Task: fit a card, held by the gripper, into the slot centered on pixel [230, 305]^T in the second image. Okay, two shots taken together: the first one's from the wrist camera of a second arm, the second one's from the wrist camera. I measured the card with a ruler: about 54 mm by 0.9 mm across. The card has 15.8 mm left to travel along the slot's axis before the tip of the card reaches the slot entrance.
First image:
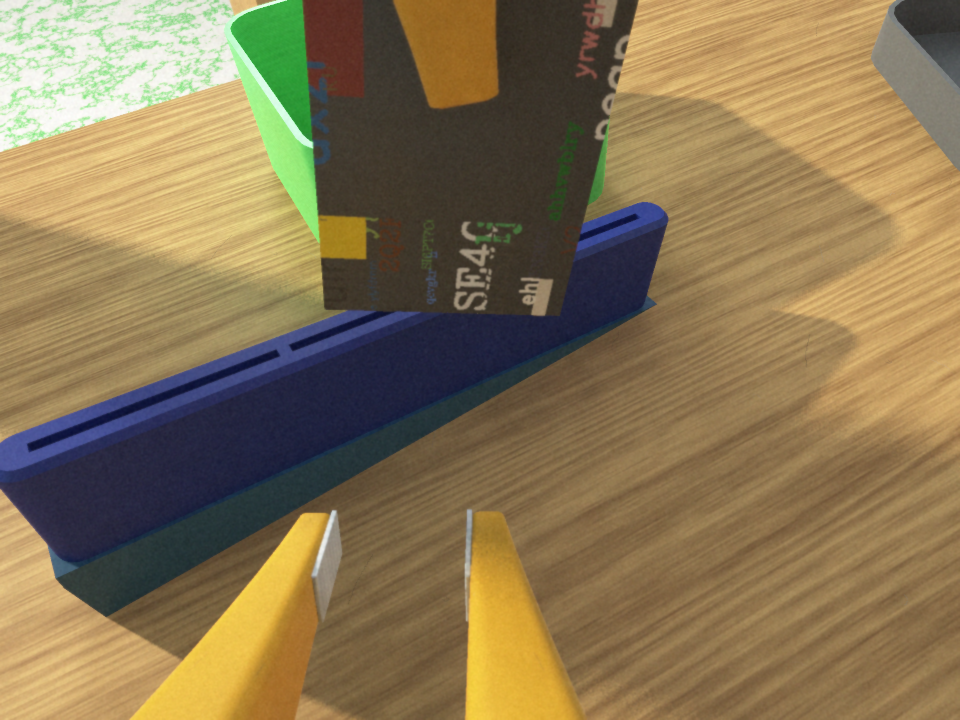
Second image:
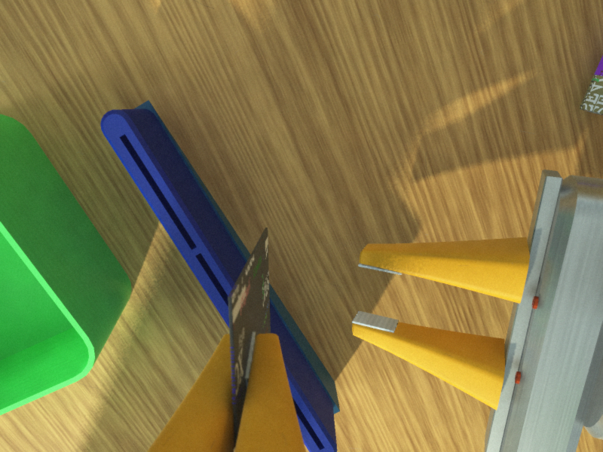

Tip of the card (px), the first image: (444, 312)
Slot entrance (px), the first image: (391, 309)
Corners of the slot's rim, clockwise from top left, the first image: (288, 344), (477, 272), (483, 278), (292, 351)
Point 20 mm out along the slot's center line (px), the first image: (387, 248)
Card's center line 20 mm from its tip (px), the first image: (451, 240)
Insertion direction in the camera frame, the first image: [-0.04, 0.69, 0.73]
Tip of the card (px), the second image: (268, 291)
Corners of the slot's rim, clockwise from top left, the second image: (195, 255), (200, 253), (264, 353), (259, 355)
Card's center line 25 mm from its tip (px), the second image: (261, 313)
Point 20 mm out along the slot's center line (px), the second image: (223, 325)
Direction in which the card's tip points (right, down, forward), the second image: [0.02, -0.18, 0.98]
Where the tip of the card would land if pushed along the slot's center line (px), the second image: (270, 277)
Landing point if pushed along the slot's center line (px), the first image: (444, 359)

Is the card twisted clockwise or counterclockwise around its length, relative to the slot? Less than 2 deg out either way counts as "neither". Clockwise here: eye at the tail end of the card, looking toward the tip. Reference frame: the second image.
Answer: Clockwise

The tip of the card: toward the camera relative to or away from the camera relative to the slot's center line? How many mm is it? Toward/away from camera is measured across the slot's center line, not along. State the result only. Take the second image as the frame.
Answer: 17.9 mm toward

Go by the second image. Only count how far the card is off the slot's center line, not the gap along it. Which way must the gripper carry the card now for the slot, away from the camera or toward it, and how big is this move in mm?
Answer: Away from the camera, 17.9 mm.

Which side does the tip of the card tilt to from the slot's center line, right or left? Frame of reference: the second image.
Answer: Right

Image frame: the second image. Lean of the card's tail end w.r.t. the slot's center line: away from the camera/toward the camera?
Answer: Toward

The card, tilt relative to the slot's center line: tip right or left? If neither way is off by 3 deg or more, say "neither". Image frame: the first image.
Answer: Left
